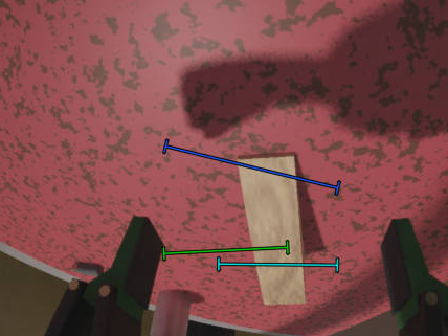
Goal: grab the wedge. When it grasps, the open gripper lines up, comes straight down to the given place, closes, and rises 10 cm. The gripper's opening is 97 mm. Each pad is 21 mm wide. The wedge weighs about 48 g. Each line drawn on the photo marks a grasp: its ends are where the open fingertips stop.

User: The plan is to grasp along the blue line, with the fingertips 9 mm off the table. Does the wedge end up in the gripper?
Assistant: No
